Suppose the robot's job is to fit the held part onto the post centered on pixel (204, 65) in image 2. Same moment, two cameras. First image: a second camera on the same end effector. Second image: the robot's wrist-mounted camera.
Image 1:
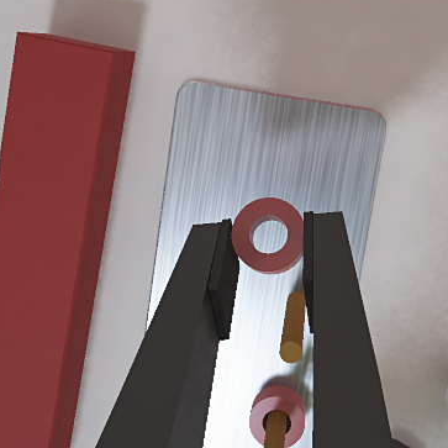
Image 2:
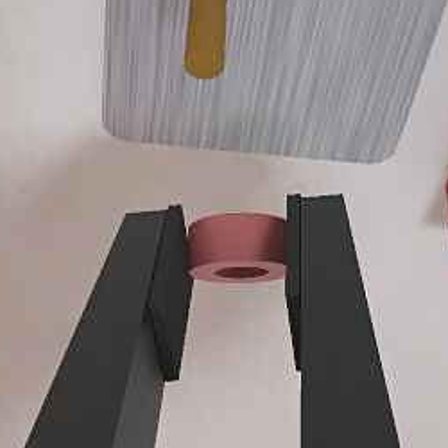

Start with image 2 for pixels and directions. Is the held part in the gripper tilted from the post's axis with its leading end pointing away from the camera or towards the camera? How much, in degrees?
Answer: Towards, 22.8 degrees
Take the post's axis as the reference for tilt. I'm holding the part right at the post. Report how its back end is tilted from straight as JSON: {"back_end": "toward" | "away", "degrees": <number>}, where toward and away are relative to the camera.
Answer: {"back_end": "away", "degrees": 22.8}
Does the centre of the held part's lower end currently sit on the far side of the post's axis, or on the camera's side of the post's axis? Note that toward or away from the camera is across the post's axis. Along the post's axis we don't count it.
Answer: Far side
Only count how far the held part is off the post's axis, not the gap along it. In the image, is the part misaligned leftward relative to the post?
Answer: No
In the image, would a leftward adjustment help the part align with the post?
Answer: Yes
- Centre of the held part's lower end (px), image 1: [271, 238]
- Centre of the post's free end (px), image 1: [290, 352]
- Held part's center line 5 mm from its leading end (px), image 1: [269, 235]
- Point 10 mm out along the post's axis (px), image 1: [288, 369]
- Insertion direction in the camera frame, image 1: [0.05, -0.14, 0.99]
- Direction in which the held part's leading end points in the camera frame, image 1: [0.06, 0.26, 0.96]
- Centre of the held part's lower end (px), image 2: [240, 226]
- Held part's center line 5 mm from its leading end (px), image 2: [240, 254]
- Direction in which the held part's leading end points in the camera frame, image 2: [-0.03, -0.93, 0.36]
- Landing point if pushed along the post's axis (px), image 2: [241, 199]
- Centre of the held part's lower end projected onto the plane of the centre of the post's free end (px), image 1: [273, 232]
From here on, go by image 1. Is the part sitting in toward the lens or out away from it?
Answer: in
